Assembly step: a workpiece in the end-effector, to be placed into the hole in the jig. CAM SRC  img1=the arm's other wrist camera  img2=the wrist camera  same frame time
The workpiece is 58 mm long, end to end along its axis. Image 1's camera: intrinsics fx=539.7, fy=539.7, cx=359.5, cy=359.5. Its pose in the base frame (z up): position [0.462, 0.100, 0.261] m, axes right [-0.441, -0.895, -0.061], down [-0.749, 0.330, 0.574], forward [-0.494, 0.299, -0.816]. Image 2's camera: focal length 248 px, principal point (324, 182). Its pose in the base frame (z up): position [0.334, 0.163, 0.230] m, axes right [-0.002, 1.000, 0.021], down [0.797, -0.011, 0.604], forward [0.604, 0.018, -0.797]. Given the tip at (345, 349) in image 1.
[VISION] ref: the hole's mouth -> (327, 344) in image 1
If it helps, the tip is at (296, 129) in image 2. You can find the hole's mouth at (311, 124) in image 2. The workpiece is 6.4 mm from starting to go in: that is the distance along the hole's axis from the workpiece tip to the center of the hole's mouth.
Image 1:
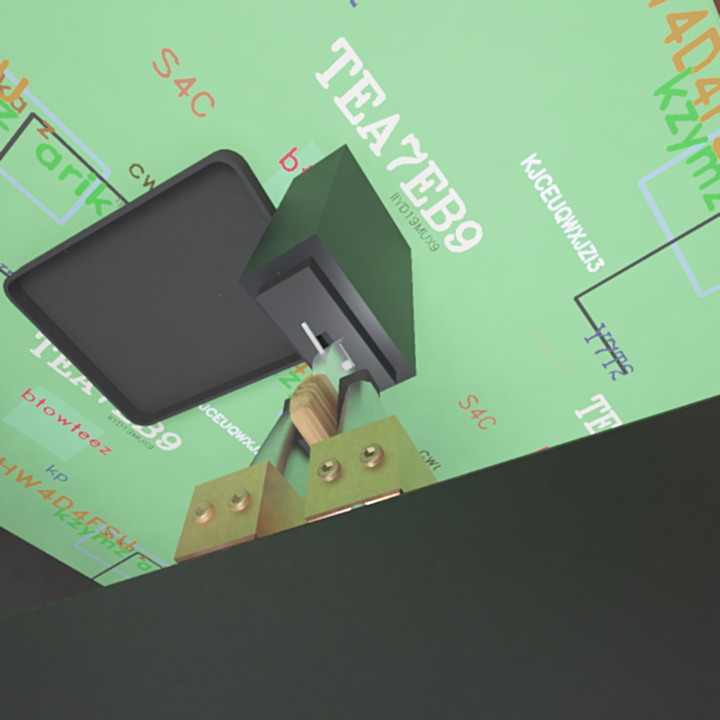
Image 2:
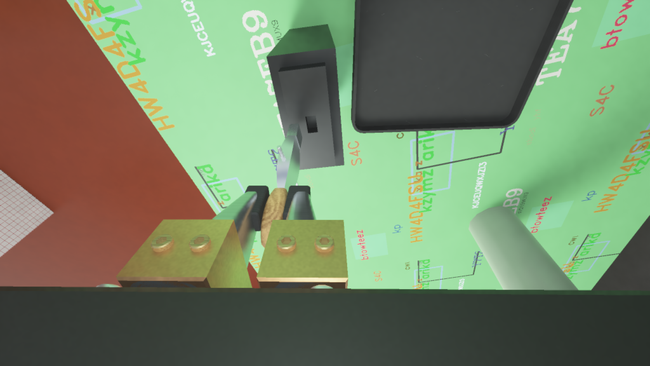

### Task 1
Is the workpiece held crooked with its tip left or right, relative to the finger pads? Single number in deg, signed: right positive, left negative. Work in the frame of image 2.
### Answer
4
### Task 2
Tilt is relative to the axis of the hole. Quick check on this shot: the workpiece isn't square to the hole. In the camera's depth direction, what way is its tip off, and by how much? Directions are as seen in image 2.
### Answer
Toward the camera, 17°
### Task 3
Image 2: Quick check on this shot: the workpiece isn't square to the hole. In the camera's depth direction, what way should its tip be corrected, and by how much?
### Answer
Away from the camera, 17°
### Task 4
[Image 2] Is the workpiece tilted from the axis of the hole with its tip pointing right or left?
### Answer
right
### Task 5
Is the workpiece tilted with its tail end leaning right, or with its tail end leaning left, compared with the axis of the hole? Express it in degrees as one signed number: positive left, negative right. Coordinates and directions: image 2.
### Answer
3
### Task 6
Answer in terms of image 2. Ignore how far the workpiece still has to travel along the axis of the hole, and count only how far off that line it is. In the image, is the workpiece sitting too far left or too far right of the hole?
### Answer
Left
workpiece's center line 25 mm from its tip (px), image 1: (333, 376)
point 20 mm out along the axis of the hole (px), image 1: (319, 381)
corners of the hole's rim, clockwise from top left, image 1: (313, 337), (325, 331), (341, 350), (328, 356)
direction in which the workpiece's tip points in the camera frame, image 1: [0.10, -0.30, 0.95]
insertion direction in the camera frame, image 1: [0.06, -0.57, 0.82]
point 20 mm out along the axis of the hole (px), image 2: (310, 144)
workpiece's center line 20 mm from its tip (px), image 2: (289, 161)
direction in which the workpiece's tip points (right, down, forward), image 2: [0.07, -0.80, 0.59]
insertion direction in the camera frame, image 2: [-0.02, -0.60, 0.80]
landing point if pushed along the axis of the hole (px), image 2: (297, 123)
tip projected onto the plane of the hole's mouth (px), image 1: (347, 338)
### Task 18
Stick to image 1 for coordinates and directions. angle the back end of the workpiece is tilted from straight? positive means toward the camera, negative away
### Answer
+17°
